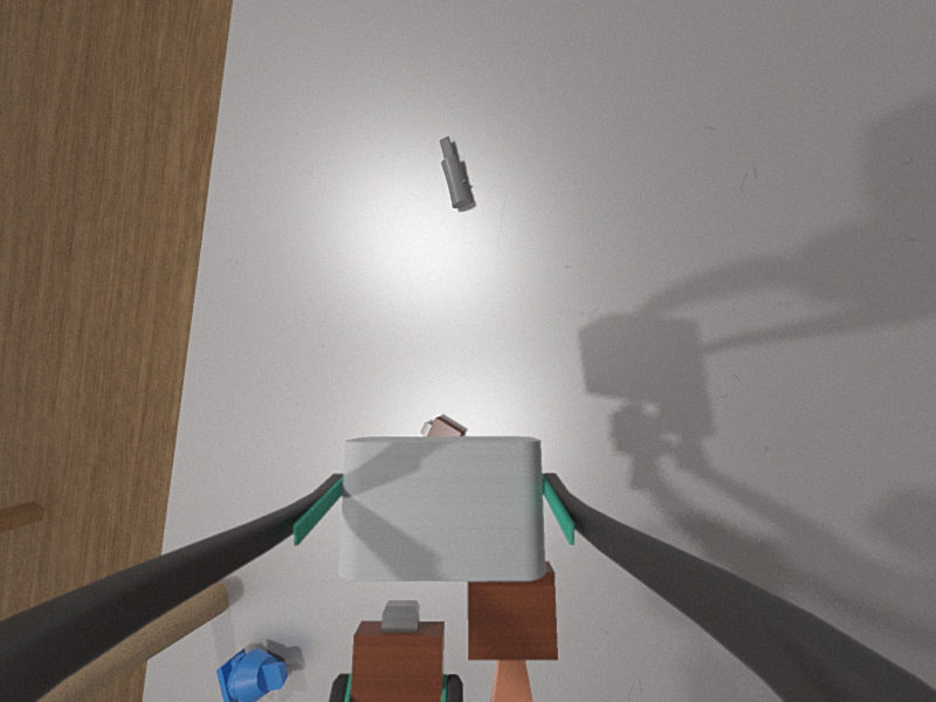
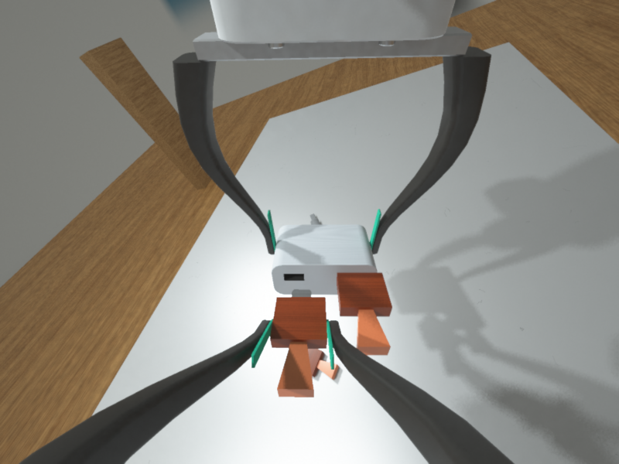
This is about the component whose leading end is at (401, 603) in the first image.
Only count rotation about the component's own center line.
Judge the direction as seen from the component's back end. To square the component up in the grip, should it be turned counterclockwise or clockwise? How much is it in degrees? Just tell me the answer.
0°
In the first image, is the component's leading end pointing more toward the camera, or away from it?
toward
